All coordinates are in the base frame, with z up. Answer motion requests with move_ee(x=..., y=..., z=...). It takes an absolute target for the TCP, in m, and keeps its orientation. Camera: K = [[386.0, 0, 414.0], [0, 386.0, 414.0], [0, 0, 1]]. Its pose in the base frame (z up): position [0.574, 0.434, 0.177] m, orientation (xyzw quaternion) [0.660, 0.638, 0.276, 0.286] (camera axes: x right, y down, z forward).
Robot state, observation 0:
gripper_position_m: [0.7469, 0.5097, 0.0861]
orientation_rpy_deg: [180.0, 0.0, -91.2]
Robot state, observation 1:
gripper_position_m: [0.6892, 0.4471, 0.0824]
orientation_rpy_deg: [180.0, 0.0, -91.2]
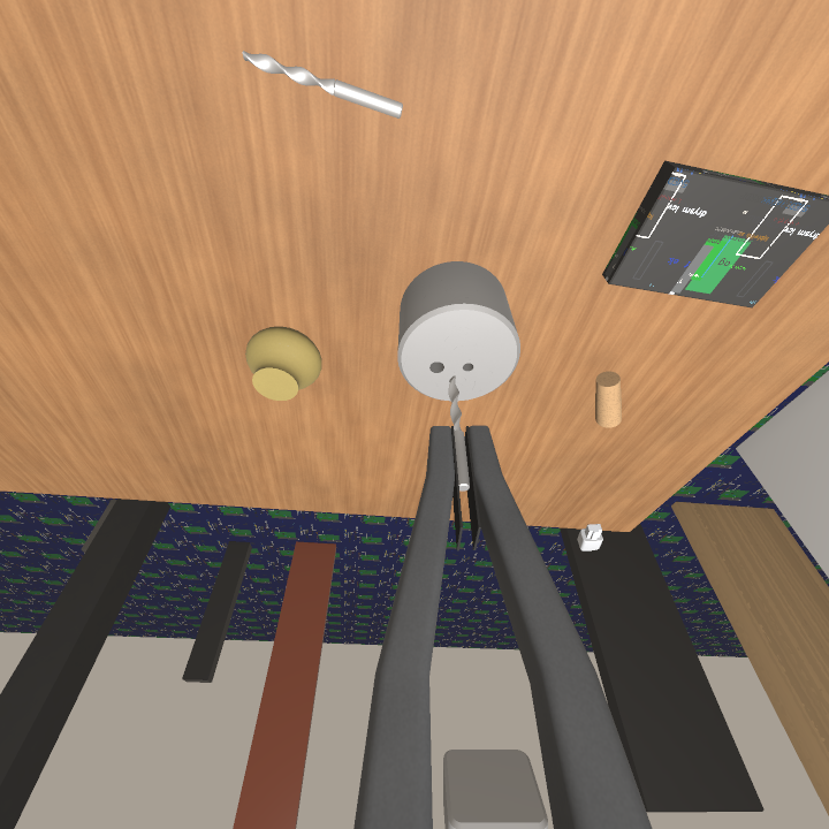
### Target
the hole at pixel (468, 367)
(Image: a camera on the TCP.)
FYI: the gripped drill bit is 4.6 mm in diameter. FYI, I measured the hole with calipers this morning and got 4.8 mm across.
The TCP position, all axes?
[0.6892, 0.4471, 0.0824]

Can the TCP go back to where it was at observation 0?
move_ee(x=0.7469, y=0.5097, z=0.0861)

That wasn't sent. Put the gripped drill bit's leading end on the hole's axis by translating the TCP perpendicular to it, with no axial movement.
move_ee(x=0.6924, y=0.4551, z=0.0824)
